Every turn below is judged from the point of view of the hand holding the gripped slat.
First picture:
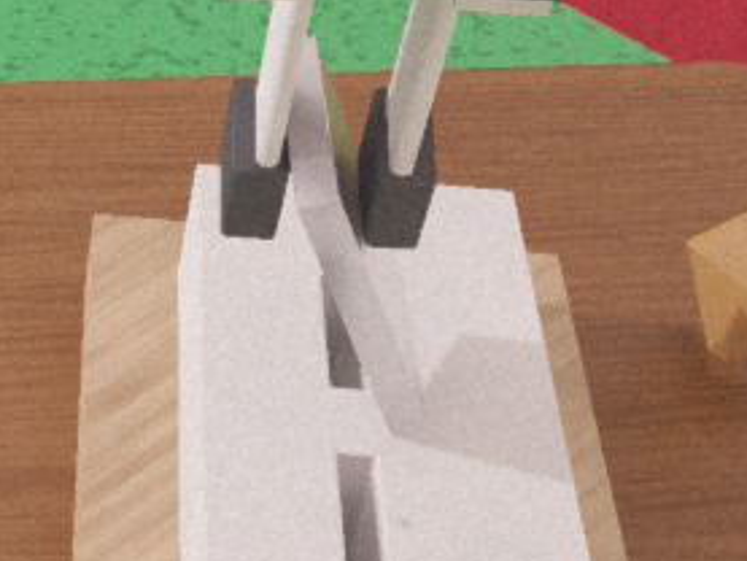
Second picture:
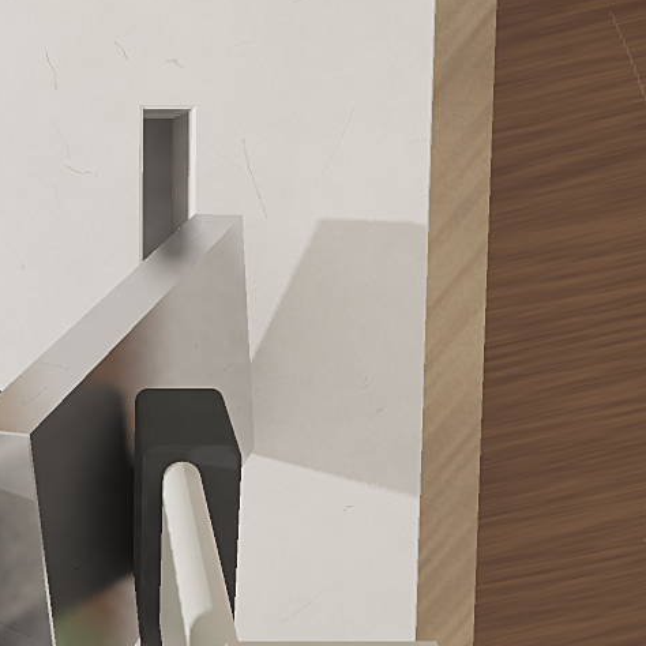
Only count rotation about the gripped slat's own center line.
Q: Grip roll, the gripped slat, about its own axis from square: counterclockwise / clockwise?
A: Counterclockwise
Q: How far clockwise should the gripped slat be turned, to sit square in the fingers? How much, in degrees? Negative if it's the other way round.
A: 6
